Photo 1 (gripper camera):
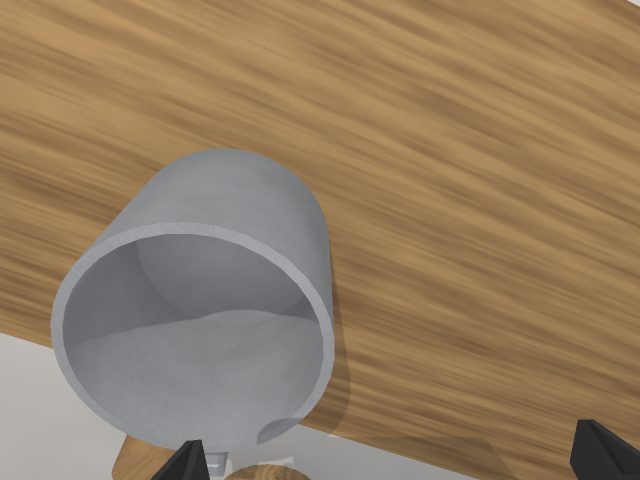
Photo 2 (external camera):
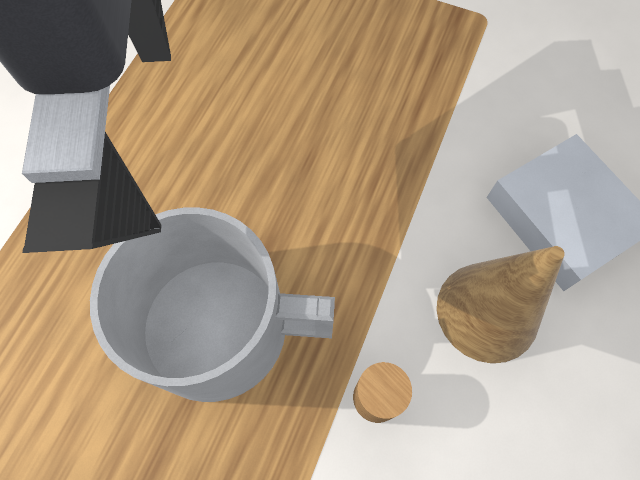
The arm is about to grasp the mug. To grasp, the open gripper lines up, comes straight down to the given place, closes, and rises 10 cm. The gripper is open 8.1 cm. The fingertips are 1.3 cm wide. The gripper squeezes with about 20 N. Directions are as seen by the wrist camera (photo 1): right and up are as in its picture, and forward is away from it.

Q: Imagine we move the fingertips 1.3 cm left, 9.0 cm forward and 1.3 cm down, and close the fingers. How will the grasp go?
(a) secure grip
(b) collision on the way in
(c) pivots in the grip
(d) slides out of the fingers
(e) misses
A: b
